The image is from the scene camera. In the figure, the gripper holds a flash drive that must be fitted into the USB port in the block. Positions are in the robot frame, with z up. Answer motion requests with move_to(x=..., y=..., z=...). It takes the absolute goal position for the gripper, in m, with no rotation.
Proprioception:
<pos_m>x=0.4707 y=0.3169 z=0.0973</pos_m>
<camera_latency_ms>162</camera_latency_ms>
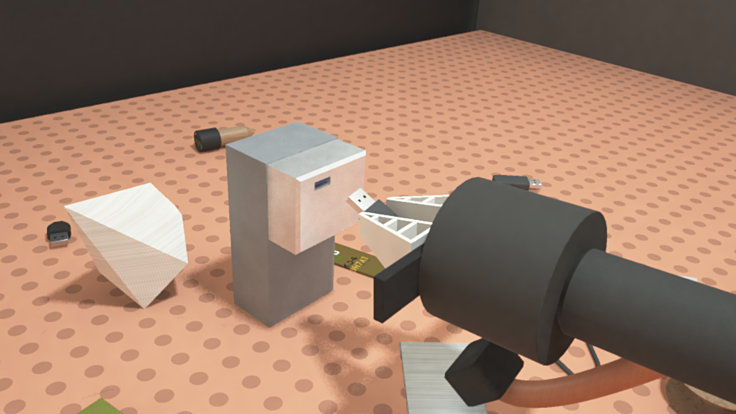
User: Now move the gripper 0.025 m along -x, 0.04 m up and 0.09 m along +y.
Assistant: move_to(x=0.4457, y=0.4069, z=0.1373)
